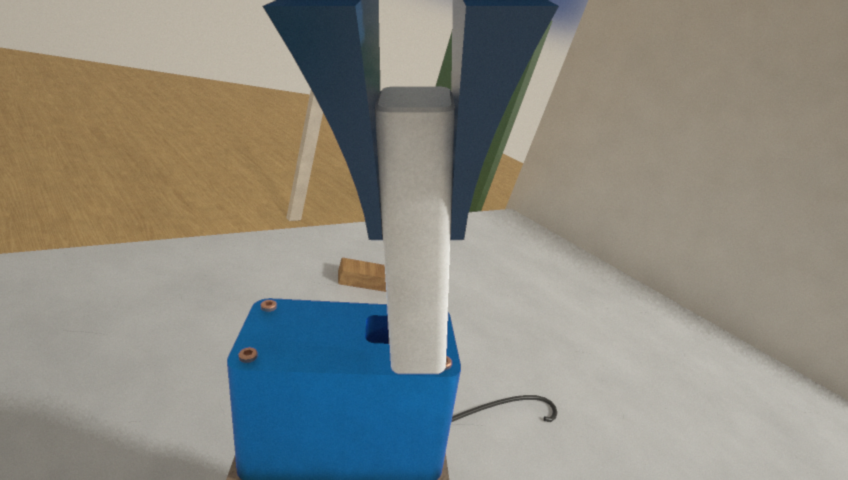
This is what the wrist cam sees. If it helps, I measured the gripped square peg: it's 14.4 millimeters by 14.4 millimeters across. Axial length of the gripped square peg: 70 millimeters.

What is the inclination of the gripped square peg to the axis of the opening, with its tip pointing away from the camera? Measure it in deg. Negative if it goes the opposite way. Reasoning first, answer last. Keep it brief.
If it were straight, the gripped square peg would be seen about 51° from end-on
It's seen about 42° from end-on
Its tail end leans 51 - 42 = 9° closer to the camera, so its tip points farther from the camera
Final answer: 9
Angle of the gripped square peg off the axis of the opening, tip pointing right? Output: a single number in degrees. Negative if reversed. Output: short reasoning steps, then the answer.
Tip at (418, 353)
50 mm back along its center line: (416, 191)
If it were straight, that would be at (442, 179)
The difference has a component of 24.6 px left
At about 4.55 px/mm, that's 24.6 / 4.55 = 5.4 mm
Its tail end leans asin(5.4 / 50) = 6° that way, so its tip points right
Final answer: 6
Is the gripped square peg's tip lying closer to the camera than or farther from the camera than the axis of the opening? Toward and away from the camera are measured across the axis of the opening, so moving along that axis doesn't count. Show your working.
Tip at (418, 353), opening at (388, 329)
Gap along the axis ≈ 9.5 mm
Pushed straight in, it lands at (415, 380)
Its miss has a component of 48.0 px closer to the camera
Scale that way ≈ 2.16 px/mm
Offset = 48.0 / 2.16 = 22.2 mm
Final answer: closer
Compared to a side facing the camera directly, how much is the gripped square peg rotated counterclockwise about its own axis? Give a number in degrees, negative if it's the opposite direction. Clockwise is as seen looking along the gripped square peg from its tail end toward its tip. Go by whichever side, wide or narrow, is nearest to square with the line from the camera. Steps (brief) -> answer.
Across its tip, its midline runs from (394, 353) to (442, 353)
Square to the camera, that would run from (394, 354) to (442, 353)
So it's rolled about 1° clockwise
Final answer: -1
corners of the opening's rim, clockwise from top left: (366, 314), (410, 316), (412, 344), (364, 342)
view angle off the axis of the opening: 53 deg
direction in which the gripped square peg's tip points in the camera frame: [0.00, 0.83, 0.55]
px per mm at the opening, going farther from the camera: 1.9
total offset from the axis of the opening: 24.2 mm
